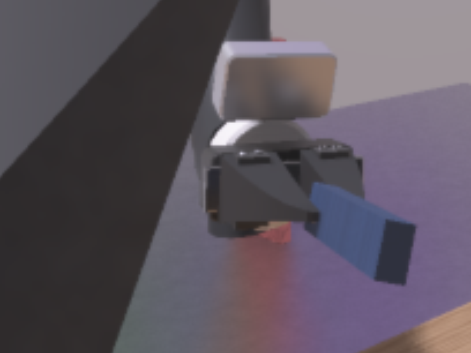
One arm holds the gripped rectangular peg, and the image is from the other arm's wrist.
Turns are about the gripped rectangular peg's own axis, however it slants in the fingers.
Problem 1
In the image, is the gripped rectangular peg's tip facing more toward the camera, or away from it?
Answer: toward

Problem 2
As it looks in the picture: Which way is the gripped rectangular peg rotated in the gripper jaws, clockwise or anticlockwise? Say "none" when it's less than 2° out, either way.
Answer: clockwise
